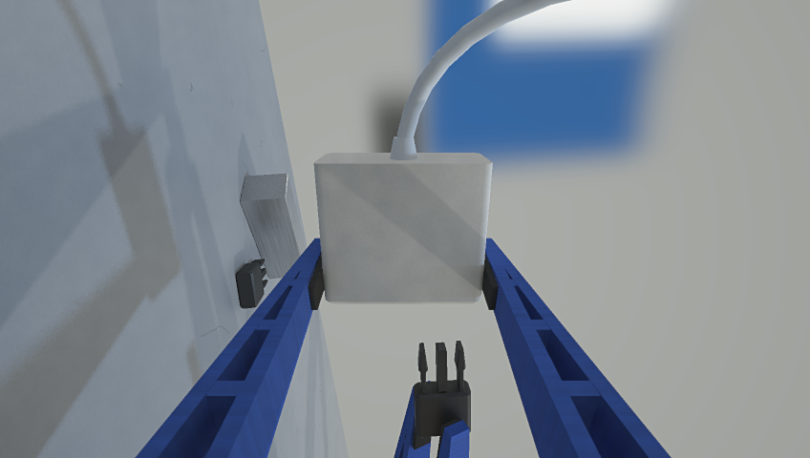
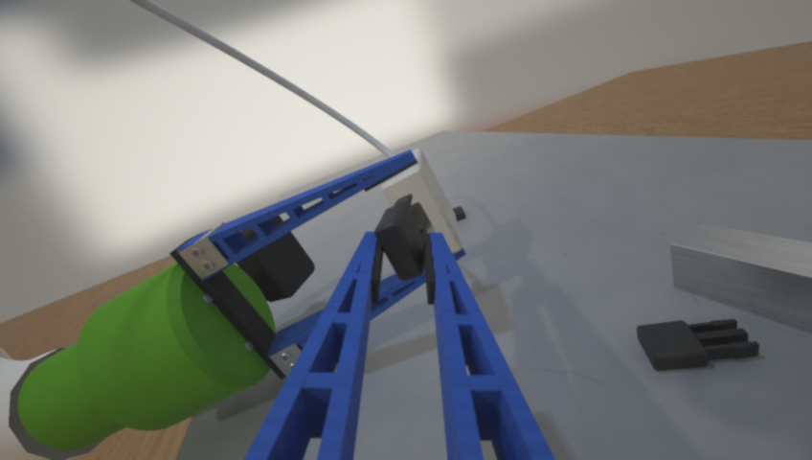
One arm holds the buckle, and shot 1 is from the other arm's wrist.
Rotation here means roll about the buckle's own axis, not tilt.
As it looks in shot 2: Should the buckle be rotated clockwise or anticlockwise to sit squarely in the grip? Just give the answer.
Clockwise

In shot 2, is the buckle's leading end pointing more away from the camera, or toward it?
Away

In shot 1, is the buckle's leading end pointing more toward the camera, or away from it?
Toward

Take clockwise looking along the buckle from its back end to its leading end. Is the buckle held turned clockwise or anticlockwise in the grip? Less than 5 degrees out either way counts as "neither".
Anticlockwise
